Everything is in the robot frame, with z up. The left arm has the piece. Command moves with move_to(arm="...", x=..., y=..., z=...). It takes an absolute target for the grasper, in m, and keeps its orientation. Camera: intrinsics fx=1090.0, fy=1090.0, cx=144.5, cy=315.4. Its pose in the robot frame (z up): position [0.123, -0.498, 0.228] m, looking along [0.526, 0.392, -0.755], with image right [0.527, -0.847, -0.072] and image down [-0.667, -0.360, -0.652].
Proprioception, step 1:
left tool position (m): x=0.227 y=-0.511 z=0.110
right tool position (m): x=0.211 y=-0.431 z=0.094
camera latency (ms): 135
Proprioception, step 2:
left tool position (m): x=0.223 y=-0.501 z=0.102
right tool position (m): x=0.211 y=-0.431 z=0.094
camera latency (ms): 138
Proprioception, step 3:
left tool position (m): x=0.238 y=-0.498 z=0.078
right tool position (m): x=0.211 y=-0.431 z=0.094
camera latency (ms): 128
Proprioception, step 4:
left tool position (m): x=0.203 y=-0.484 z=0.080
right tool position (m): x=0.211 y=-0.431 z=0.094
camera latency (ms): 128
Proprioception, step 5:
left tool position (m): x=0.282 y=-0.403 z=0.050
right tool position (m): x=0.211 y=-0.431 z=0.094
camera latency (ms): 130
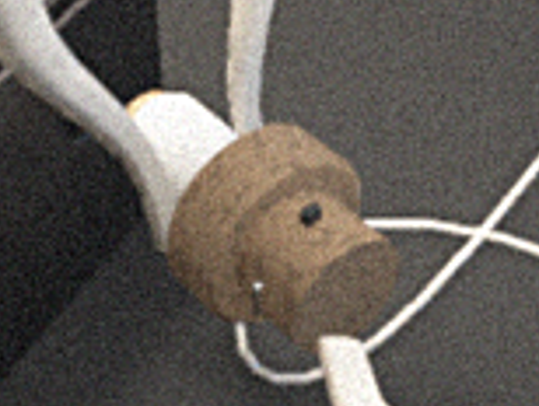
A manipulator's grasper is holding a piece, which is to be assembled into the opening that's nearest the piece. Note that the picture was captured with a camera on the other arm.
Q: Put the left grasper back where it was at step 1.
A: move_to(arm="left", x=0.227, y=-0.511, z=0.110)
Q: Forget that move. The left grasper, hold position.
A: move_to(arm="left", x=0.282, y=-0.403, z=0.050)
